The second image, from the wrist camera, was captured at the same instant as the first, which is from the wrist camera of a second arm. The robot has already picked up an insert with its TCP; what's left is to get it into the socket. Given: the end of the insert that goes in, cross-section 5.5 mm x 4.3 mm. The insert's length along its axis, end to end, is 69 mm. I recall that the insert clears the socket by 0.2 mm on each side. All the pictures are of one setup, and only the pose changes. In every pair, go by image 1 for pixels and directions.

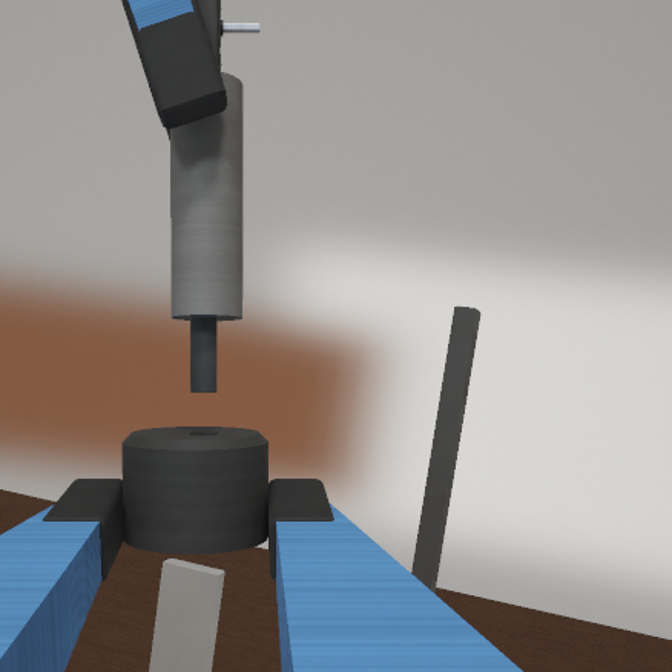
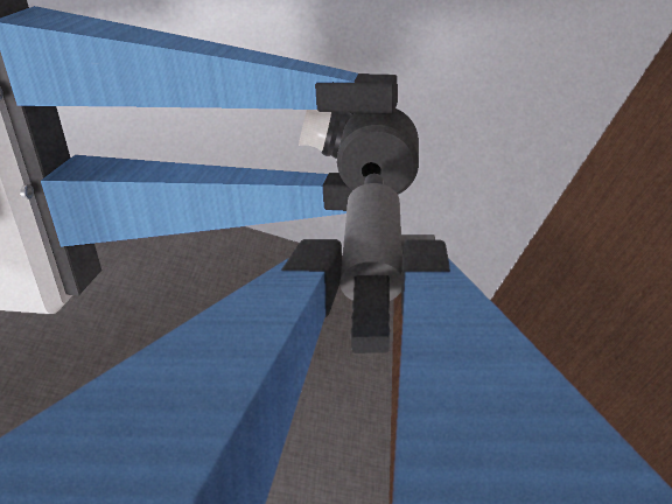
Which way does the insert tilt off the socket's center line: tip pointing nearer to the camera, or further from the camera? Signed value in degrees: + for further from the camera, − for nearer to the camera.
-3

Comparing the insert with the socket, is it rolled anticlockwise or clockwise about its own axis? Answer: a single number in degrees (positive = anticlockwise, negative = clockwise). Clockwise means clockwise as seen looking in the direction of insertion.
0

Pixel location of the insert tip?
(207, 392)

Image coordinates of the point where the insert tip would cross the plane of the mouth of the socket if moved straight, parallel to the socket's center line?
(207, 432)

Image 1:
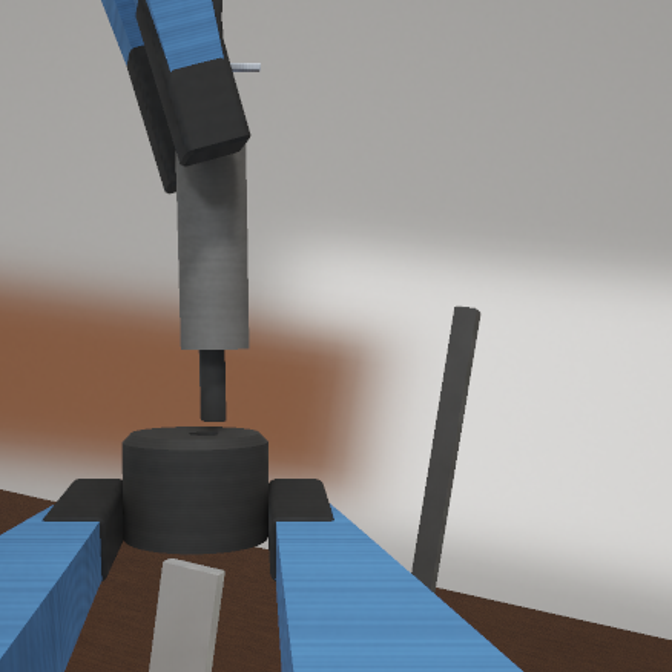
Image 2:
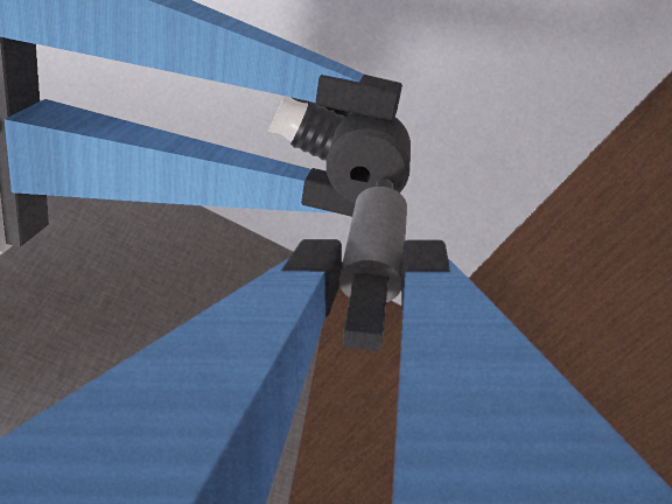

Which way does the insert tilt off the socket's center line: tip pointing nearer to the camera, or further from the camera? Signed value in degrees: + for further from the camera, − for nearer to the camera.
1

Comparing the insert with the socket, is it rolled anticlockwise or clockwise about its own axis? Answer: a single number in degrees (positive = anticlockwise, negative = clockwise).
5

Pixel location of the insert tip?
(216, 420)

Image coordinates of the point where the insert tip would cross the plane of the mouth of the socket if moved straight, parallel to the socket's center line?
(216, 429)

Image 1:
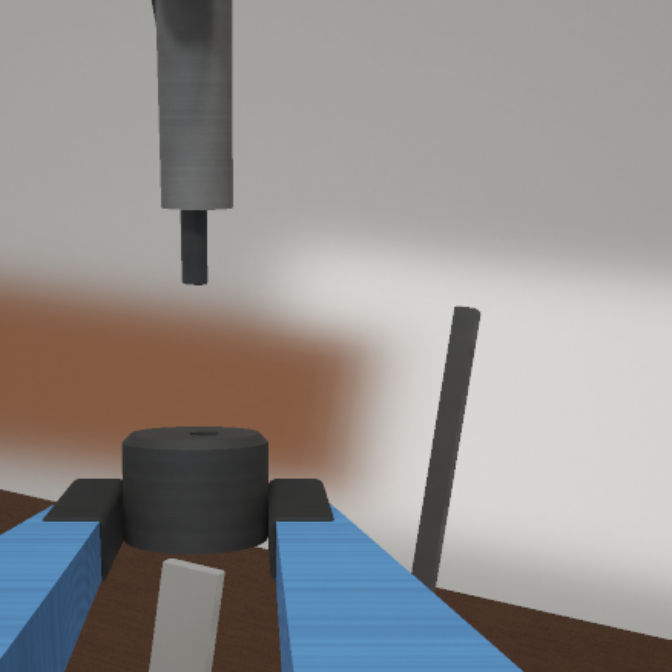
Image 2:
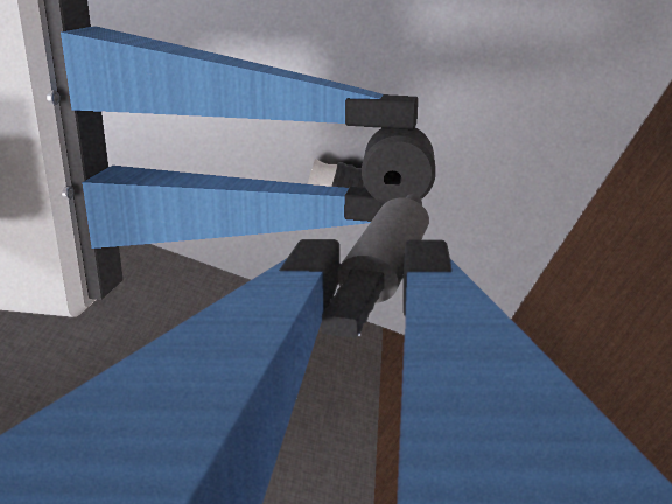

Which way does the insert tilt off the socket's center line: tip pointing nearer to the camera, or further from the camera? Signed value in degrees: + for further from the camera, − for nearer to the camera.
12

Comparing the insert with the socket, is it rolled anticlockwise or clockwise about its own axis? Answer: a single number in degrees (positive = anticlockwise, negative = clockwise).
2

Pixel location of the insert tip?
(198, 282)

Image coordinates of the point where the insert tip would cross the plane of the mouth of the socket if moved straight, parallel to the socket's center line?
(199, 429)

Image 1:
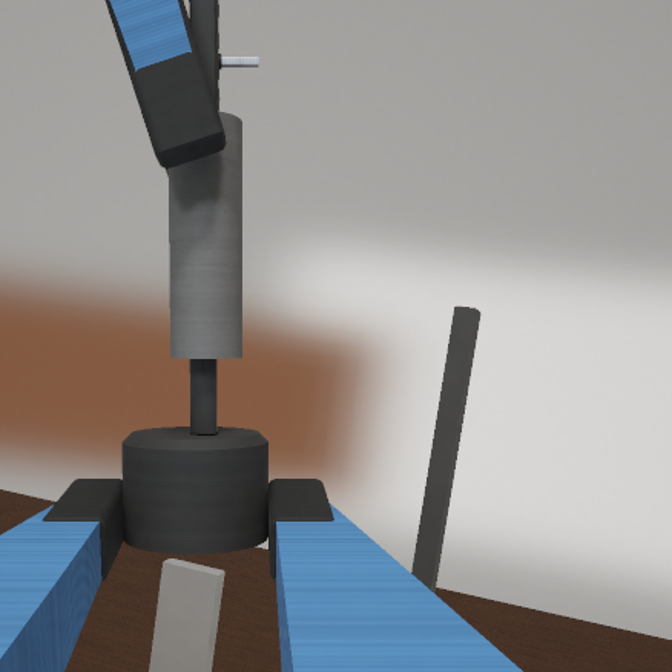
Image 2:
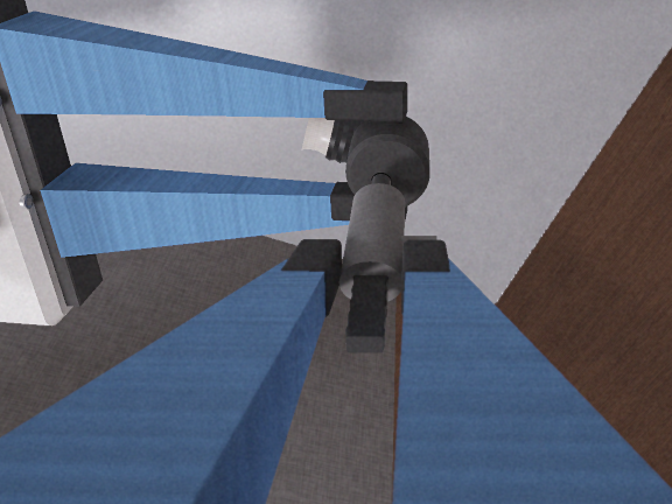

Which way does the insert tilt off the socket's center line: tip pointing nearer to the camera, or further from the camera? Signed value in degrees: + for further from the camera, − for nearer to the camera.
0

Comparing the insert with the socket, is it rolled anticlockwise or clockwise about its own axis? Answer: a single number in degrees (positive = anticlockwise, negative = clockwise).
0

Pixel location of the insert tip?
(207, 432)

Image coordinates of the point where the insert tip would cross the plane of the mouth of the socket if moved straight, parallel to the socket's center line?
(207, 433)

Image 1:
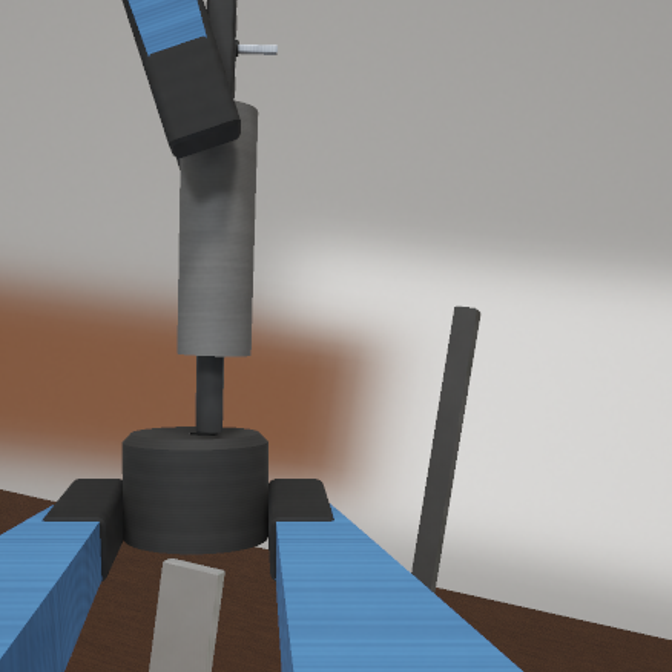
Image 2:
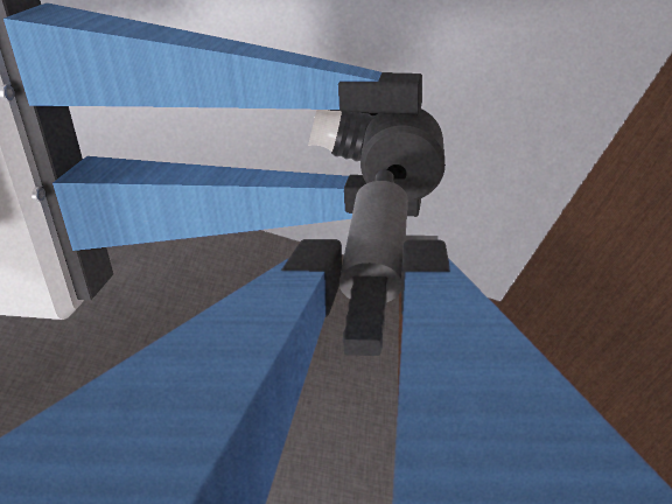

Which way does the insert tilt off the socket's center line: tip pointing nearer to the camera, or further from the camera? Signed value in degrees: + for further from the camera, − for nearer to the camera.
1

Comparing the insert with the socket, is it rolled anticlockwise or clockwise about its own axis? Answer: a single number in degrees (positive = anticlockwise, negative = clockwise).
0

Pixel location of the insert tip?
(212, 431)

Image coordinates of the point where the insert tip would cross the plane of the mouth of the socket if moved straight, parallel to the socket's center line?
(212, 435)
